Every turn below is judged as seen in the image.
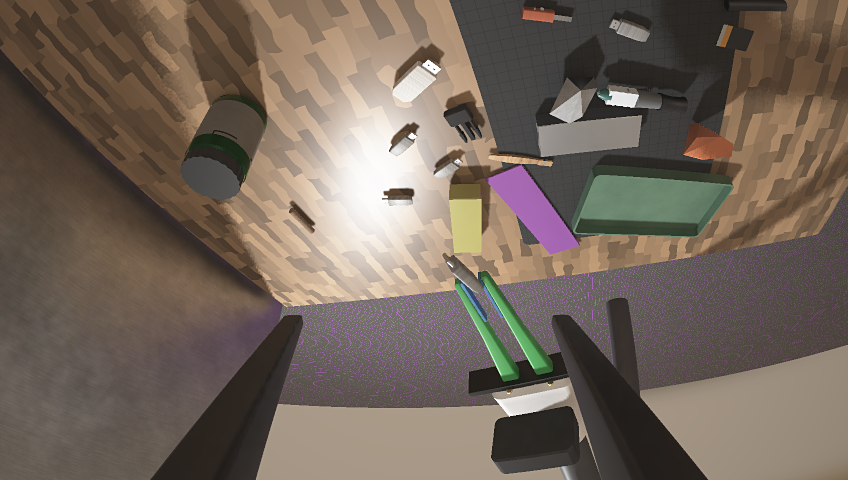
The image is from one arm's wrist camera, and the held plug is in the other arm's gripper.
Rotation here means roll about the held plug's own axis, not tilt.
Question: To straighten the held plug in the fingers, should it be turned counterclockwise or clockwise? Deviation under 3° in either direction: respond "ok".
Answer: clockwise
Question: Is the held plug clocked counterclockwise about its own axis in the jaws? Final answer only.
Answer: yes
